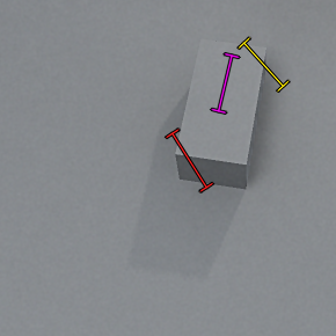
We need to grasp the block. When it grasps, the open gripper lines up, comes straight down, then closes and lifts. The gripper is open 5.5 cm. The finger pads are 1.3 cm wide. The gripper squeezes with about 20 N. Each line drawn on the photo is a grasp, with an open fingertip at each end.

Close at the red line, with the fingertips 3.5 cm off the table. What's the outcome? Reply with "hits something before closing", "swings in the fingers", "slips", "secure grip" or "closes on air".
slips
